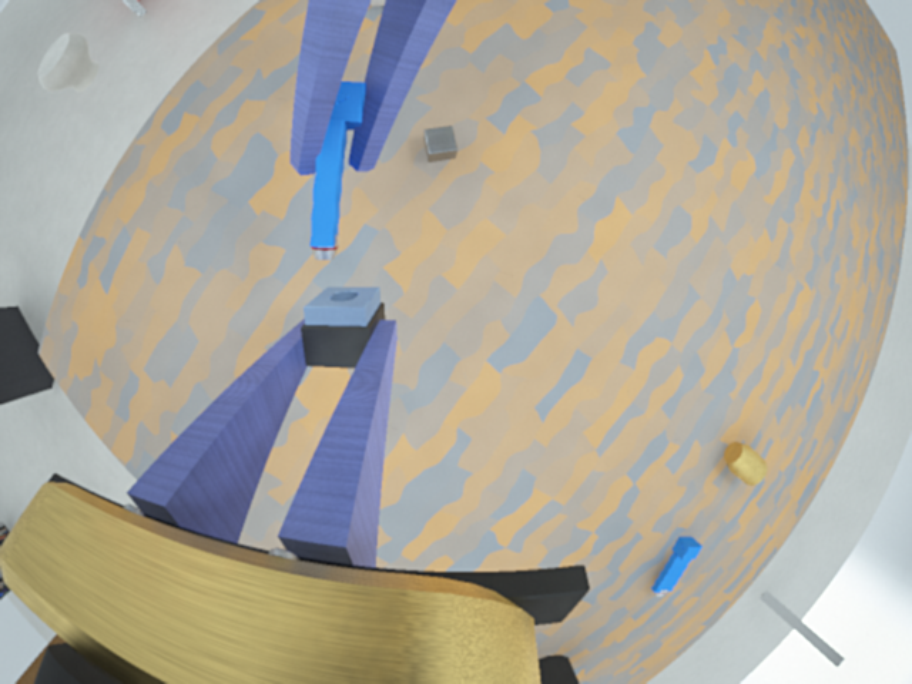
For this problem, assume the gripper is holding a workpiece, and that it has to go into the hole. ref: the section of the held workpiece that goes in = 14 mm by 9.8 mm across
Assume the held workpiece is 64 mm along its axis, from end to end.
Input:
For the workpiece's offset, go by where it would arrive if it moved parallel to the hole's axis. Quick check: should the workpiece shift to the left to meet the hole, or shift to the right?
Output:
It should shift to the right.

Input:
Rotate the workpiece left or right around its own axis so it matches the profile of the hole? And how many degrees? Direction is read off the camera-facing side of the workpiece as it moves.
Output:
13 degrees left

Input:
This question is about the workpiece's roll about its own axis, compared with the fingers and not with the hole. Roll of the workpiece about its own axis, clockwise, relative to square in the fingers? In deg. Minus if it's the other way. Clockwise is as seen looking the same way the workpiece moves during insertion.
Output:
32

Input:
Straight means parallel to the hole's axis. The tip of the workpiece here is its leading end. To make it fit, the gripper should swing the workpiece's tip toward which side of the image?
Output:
Right
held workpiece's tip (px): (324,257)
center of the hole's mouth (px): (344,295)
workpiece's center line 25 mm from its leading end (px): (328,191)
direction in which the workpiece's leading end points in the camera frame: [-0.12, 0.93, 0.36]
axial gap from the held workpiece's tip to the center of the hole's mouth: 16 mm
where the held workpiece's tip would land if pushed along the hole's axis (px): (327,297)
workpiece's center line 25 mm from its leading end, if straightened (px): (322,191)
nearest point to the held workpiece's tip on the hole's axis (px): (341,256)
